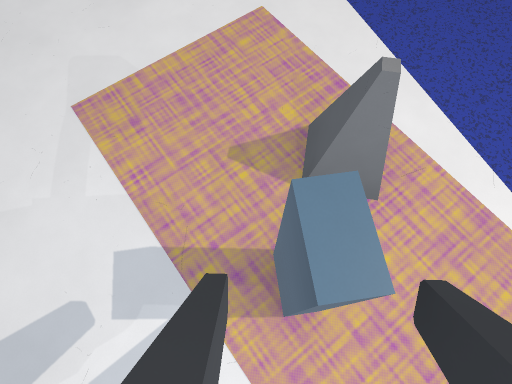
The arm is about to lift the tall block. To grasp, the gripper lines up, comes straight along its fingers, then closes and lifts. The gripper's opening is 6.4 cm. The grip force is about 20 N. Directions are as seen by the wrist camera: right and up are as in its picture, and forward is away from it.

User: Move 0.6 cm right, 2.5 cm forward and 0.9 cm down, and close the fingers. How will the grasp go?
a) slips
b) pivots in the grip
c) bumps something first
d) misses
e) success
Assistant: e

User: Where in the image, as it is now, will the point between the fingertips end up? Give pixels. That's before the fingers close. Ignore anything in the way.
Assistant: (322, 298)

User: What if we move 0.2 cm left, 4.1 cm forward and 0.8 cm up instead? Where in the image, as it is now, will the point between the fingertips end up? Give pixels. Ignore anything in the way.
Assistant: (298, 251)
